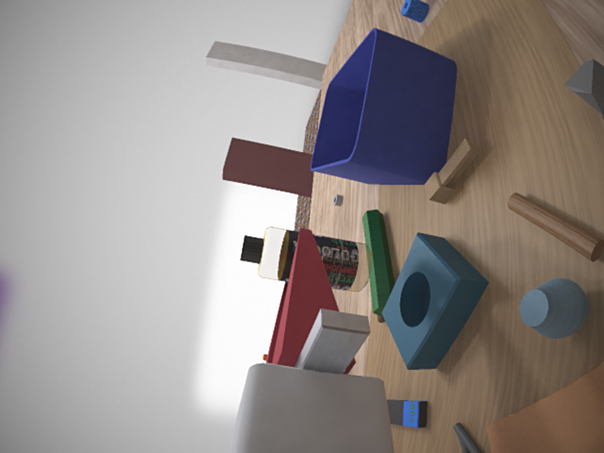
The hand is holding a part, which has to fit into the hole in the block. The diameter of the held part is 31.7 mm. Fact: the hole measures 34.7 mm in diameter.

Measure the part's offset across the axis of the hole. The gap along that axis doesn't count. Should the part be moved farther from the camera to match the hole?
No
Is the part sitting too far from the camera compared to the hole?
Yes
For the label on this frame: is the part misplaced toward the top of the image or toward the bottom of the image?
Top
